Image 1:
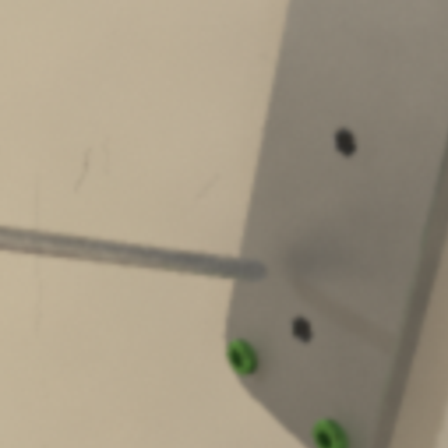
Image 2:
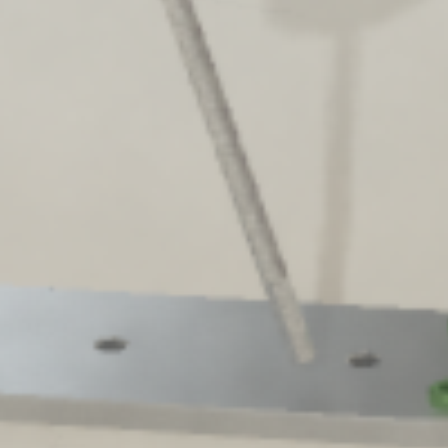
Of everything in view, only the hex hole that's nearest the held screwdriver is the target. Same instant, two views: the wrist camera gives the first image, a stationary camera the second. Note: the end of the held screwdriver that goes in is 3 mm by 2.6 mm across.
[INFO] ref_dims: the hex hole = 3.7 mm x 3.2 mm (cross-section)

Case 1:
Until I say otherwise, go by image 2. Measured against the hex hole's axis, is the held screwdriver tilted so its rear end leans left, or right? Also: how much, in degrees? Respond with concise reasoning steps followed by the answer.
Leading end at [304, 360]
30 mm back along its center line: [214, 107]
If it were straight, that would be at [301, 103]
The difference has a component of 87.4 px left
At about 9.4 px/mm, that's 87.4 / 9.4 = 9.3 mm
Its rear end leans asin(9.3 / 30) = 18° that way, so its leading end points right
Final answer: 18° left
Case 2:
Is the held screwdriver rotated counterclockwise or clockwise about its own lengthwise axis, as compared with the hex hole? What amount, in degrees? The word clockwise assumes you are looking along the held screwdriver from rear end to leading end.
Hard to tell from this view: somewhere between 13° clockwise and 31° counterclockwise. A closer look or another angle would help.
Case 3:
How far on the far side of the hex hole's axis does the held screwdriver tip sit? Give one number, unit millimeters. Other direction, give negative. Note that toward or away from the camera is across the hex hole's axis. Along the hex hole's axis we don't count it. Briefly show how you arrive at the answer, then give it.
Image 2: leading end at [304, 360], hex hole at [363, 359]
Image 1: leading end at [259, 271], hex hole at [301, 329]
Let g be the gap along the axis, d the offset away from image 2's camera, and s the offset to the right in image 2
s ≈ -6.6 mm
In image 2 it looks 0.0 mm out along the axis: 0.9 g + 0.43 d = 0.0
In image 1 it looks 2.8 mm out along the axis: 0.8 g - 0.5 d + 0.33 s = 2.8
Solving: g = 2.7 mm, d = -5.6 mm
Final answer: -5.6
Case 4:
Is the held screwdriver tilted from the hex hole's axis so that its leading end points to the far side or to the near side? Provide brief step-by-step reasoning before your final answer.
If it were straight, the held screwdriver would be seen about 65° from end-on
It's seen about 73° from end-on
Its rear end leans 73 - 65 = 8° to the far side, so its leading end points to the near side
Final answer: near side
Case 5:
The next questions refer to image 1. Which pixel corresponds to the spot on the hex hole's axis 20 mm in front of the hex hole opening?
[173, 355]
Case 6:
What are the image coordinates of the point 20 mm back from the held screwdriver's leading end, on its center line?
[151, 257]
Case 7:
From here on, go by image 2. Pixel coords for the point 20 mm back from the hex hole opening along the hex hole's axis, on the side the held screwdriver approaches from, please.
[363, 193]
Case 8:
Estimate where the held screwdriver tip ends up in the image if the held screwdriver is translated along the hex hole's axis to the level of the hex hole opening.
[304, 382]
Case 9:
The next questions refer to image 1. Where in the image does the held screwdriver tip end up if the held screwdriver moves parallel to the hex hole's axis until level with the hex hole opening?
[275, 268]
